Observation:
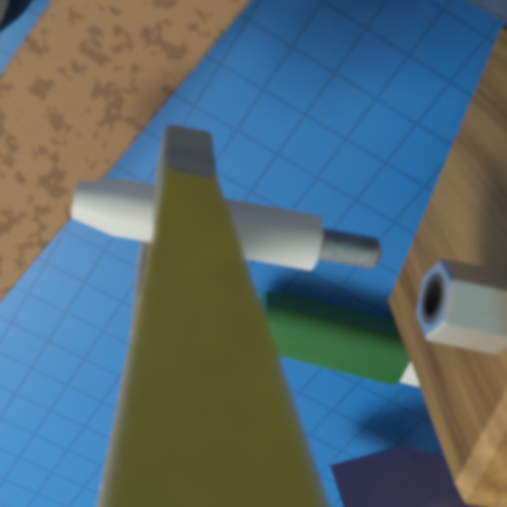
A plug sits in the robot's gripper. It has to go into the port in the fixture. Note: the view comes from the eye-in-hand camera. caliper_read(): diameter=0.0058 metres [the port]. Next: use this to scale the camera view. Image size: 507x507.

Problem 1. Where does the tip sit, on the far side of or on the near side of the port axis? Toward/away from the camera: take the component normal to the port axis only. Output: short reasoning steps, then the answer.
Tip at (377, 253), port at (432, 298)
Gap along the axis ≈ 6.1 mm
Pushed straight in, it lands at (412, 261)
Its miss has a component of 27.3 px to the far side
Scale that way ≈ 2.48 px/mm
Offset = 27.3 / 2.48 = 11.0 mm
Final answer: far side
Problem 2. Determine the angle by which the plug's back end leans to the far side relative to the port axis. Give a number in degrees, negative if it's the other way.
-2
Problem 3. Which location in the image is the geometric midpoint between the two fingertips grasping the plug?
(172, 202)
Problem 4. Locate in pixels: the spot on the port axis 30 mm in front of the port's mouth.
(240, 258)
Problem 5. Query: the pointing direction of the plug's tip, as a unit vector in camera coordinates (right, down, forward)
[0.98, 0.18, 0.07]
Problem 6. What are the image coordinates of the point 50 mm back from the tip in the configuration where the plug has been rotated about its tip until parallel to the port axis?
(85, 192)
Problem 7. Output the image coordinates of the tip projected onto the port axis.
(393, 290)
